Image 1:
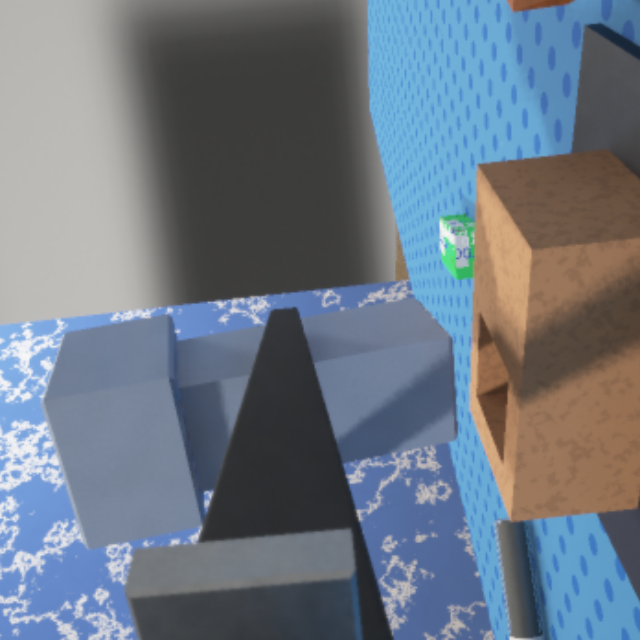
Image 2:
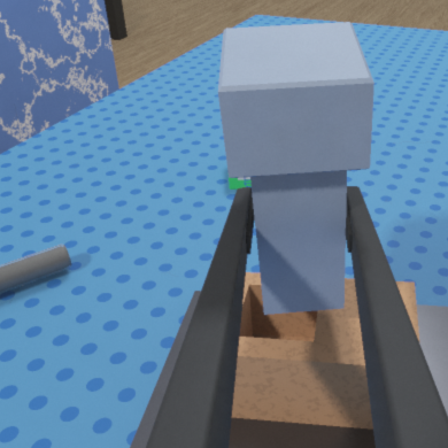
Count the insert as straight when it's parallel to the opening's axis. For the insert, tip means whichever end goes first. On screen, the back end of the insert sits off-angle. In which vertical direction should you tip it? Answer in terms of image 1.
Up

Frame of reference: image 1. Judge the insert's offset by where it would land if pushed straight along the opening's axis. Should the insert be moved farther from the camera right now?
Yes

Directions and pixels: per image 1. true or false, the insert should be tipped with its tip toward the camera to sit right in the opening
true

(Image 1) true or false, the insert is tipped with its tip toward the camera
false

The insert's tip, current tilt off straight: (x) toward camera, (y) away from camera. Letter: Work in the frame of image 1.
y

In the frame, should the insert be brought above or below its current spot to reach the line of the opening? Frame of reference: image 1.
Below

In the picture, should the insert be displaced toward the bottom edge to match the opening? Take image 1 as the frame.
Yes

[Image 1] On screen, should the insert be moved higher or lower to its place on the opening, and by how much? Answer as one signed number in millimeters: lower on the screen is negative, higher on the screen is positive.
-7 mm
